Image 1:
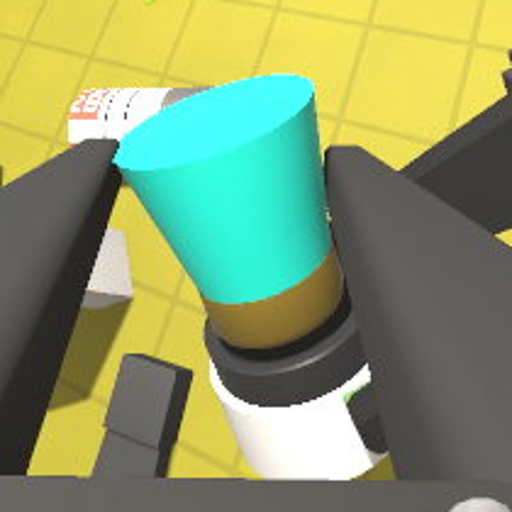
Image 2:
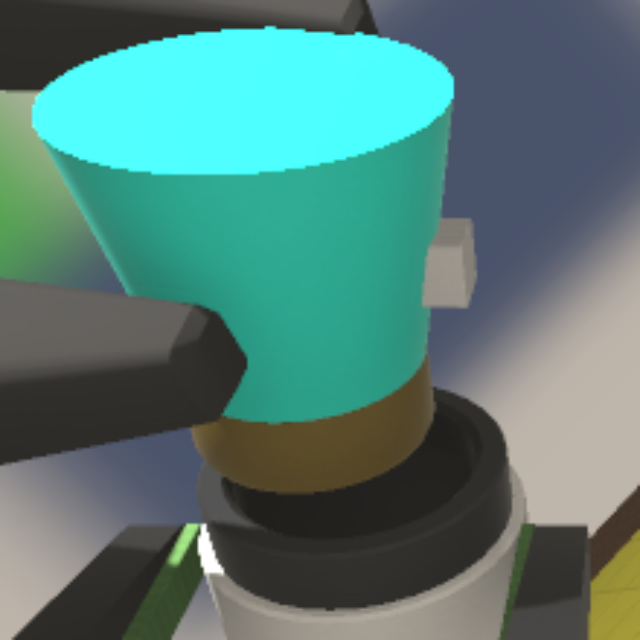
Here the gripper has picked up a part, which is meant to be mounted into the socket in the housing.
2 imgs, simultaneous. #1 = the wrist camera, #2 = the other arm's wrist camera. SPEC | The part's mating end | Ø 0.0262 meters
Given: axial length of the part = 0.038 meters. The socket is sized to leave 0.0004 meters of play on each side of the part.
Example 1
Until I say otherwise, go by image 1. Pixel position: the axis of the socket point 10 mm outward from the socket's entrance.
[269, 258]
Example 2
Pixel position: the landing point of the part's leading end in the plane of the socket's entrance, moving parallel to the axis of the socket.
[284, 317]
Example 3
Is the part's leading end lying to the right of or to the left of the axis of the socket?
Left
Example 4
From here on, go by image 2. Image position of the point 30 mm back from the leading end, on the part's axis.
[267, 171]
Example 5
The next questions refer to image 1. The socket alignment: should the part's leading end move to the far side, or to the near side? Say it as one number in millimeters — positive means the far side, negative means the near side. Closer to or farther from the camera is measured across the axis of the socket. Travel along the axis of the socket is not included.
+3.9
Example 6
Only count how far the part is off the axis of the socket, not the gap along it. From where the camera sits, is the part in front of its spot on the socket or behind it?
in front
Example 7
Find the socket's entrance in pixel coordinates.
[286, 302]
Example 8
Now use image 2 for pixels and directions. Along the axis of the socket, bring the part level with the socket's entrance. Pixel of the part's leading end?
[324, 451]
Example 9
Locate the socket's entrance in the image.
[354, 459]
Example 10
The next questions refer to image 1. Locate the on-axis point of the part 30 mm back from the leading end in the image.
[226, 156]
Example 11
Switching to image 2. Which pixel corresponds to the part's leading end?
[318, 425]
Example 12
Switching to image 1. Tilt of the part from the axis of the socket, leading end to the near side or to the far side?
Near side
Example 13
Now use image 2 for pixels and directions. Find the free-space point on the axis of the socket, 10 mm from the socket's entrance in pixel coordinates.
[338, 384]
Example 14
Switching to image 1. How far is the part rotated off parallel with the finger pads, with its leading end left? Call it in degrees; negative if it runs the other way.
-20.6
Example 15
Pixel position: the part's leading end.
[278, 300]
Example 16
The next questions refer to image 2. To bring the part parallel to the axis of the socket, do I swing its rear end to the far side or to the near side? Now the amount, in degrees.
Far side, 2.1°
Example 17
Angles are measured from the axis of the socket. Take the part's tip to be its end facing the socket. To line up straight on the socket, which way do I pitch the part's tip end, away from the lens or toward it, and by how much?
Toward the lens, 2.1°
